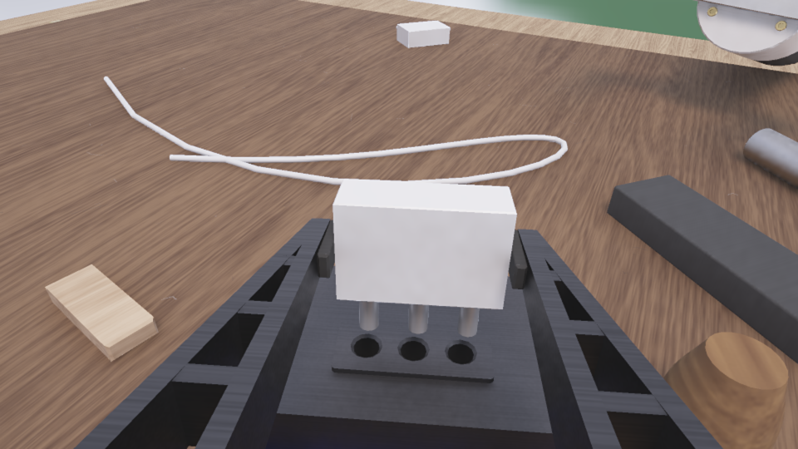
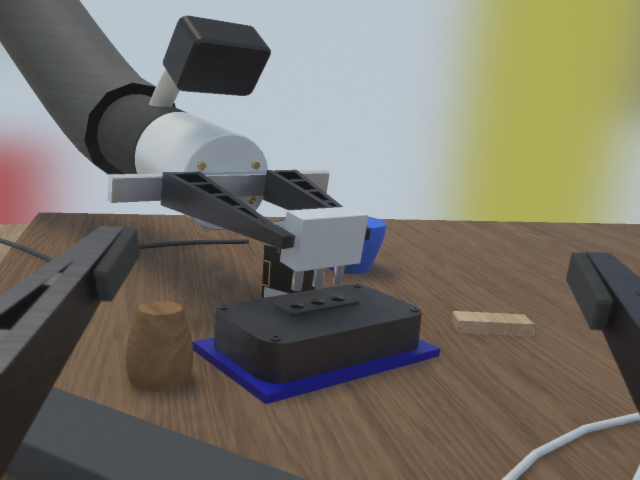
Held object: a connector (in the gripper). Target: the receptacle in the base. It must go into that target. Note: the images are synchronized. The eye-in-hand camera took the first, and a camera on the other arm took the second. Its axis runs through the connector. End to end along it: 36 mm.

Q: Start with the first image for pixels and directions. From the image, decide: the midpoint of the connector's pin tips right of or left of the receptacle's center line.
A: right

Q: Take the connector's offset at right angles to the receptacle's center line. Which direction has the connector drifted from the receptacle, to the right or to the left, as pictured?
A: It has drifted to the right.

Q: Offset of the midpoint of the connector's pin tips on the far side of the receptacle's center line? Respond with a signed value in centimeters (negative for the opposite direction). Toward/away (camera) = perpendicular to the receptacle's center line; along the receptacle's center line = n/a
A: -0.03

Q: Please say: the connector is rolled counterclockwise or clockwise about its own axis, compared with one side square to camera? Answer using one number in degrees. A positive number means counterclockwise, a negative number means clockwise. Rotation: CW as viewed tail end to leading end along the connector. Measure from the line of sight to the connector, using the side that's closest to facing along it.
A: 0

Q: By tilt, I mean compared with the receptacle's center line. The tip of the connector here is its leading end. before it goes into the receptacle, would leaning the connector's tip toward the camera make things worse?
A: yes

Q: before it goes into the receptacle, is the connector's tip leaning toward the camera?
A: yes

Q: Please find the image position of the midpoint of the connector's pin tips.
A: (417, 327)

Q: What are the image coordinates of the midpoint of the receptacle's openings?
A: (413, 348)

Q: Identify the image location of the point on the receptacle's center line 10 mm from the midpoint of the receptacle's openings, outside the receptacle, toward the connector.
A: (415, 320)

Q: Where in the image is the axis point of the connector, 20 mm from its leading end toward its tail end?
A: (421, 258)

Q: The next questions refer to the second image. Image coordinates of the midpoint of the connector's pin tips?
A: (317, 285)

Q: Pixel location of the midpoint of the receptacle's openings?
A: (317, 302)

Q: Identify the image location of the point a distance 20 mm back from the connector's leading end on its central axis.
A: (323, 245)

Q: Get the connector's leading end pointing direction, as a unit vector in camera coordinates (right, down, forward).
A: [-0.14, 0.94, 0.31]

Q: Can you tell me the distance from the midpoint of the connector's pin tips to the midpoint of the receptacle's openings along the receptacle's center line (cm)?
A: 0.80

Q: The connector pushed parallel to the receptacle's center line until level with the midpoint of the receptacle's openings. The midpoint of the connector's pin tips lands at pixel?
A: (316, 302)

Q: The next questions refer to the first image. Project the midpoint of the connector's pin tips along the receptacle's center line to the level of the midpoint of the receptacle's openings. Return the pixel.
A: (416, 349)

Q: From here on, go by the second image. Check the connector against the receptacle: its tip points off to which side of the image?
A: Left

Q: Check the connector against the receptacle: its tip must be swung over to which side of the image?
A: Right
